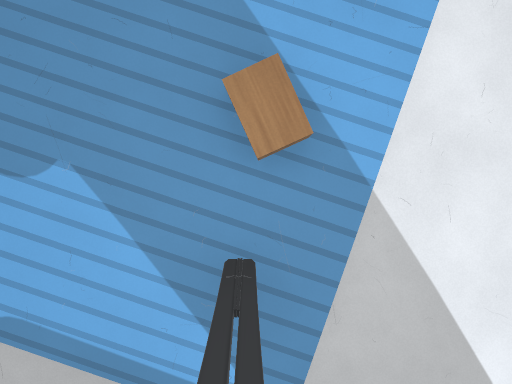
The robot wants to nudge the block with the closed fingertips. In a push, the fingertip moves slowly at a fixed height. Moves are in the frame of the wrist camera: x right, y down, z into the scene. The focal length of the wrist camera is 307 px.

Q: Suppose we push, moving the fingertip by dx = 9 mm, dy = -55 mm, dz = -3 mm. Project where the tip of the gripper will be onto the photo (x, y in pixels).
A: (261, 133)

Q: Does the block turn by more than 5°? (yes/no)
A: no
